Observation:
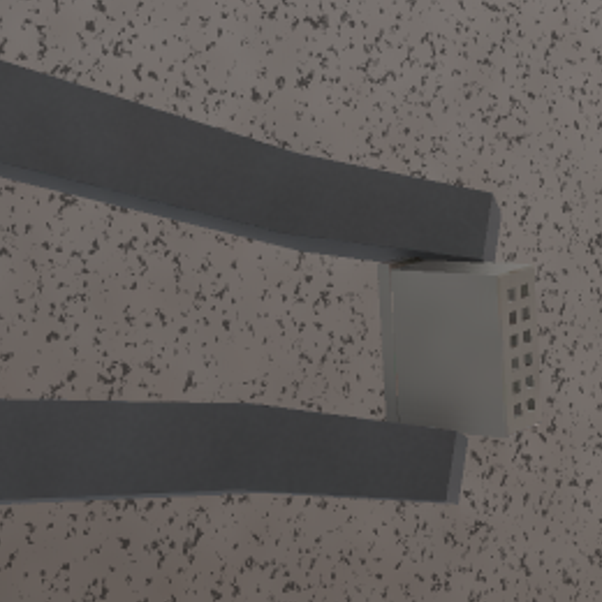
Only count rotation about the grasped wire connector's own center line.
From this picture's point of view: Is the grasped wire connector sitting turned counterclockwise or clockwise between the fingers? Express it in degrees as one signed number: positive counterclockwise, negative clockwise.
20.0

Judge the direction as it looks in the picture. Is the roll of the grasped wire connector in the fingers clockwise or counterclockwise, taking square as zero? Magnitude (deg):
20.0 degrees counterclockwise

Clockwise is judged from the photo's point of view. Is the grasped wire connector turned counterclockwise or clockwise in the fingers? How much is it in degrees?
20.0 degrees counterclockwise

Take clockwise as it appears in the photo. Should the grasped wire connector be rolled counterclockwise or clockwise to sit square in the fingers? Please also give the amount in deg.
20.0 degrees clockwise
